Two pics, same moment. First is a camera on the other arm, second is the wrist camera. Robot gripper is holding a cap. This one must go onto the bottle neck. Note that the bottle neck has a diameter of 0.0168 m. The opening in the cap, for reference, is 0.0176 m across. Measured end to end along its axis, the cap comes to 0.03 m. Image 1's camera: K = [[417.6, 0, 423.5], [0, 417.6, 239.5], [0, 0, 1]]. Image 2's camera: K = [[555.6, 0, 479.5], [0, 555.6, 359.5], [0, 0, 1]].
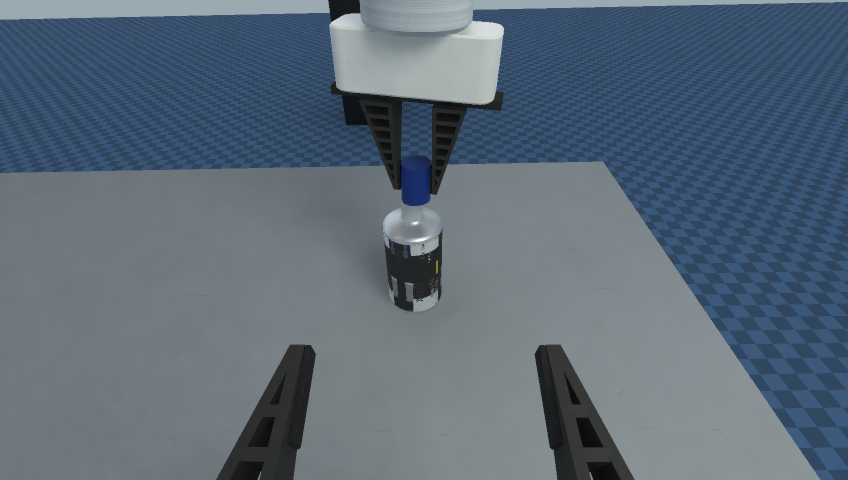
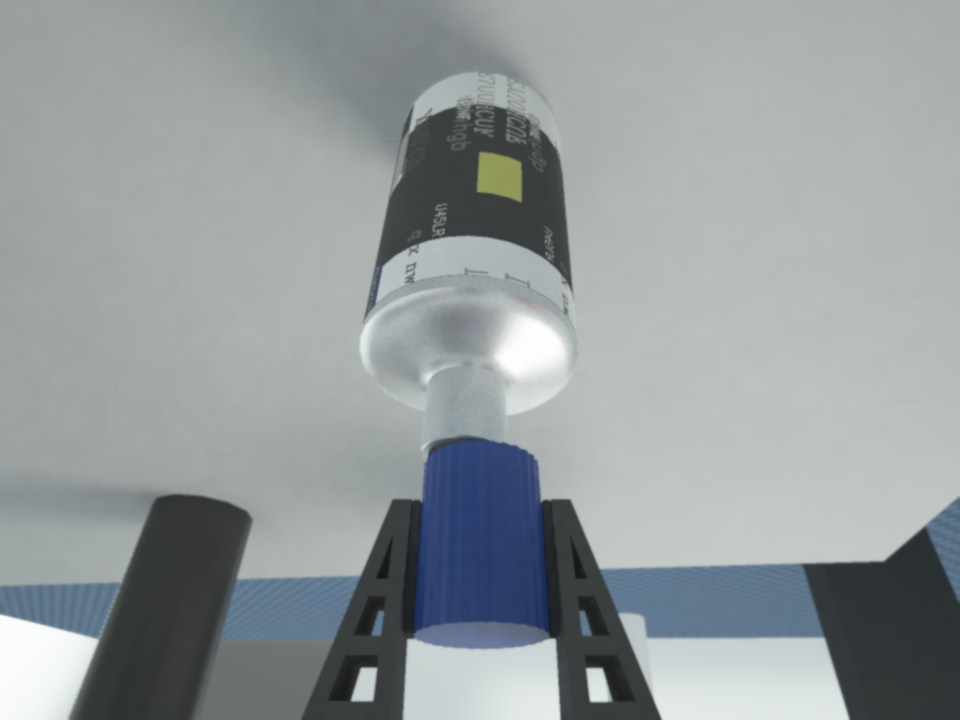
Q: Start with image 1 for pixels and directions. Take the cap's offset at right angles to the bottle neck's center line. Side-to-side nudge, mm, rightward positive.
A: -3.5 mm
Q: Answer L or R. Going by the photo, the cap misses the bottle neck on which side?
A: R
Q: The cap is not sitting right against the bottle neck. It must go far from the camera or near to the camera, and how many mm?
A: Far from the camera, by 1.2 mm.
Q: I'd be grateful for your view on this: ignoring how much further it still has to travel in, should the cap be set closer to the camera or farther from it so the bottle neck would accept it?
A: farther
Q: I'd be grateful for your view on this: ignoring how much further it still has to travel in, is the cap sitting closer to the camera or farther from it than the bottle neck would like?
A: closer
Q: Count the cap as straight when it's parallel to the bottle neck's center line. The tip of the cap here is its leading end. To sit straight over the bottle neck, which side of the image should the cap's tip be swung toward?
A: Right
